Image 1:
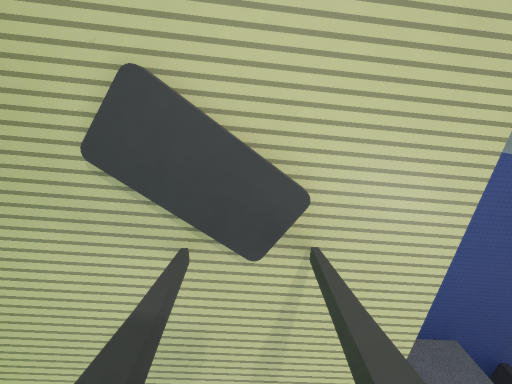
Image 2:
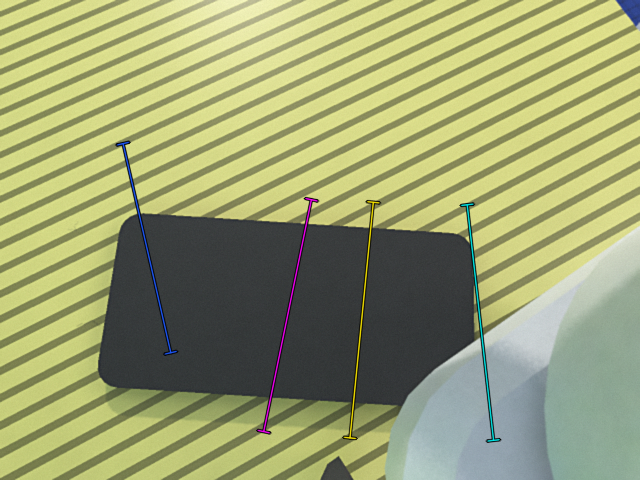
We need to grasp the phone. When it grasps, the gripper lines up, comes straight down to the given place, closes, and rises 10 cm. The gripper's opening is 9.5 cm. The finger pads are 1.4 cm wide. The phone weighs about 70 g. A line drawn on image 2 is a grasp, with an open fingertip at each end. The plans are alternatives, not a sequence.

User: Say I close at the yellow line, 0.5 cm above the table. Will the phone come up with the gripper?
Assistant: Yes.

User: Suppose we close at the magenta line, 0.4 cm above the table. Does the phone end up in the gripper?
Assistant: Yes
